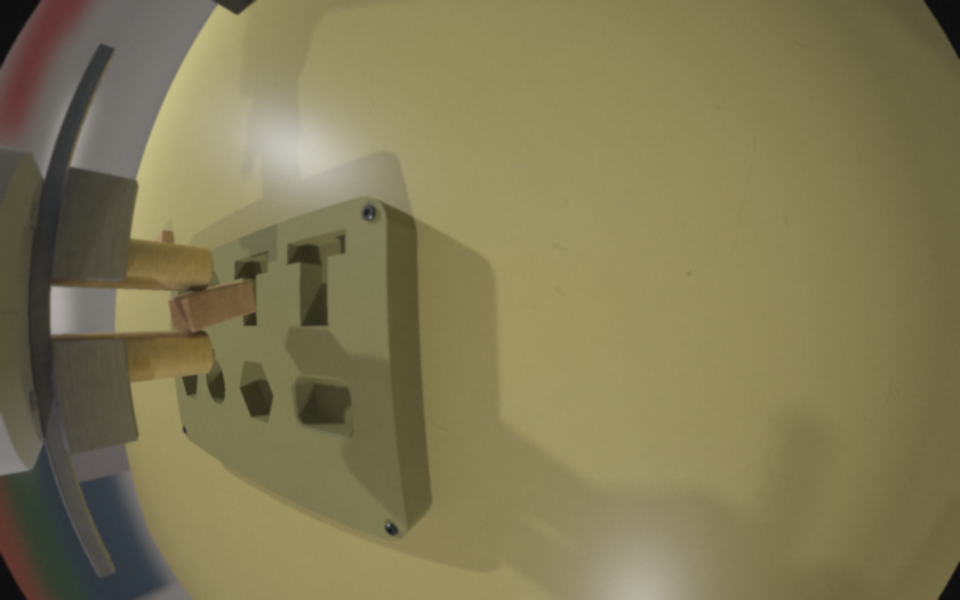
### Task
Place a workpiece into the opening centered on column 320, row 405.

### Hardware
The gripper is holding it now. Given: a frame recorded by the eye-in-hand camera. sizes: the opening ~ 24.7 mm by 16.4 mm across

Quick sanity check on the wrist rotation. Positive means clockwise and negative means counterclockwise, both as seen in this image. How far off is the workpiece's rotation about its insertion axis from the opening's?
2°

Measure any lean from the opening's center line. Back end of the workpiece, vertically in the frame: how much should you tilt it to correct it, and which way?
14°, up

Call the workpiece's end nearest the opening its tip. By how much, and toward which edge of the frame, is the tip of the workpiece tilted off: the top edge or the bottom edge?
14° toward the top edge

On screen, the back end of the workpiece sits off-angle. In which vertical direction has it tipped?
Down

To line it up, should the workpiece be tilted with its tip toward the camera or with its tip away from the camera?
Tilt it 3° with its tip away from the camera.

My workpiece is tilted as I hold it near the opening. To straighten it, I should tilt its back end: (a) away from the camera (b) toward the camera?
b

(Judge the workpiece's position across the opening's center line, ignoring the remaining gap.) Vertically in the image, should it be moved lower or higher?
Lower

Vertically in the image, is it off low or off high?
High

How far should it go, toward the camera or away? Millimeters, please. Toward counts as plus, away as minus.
+18.4 mm
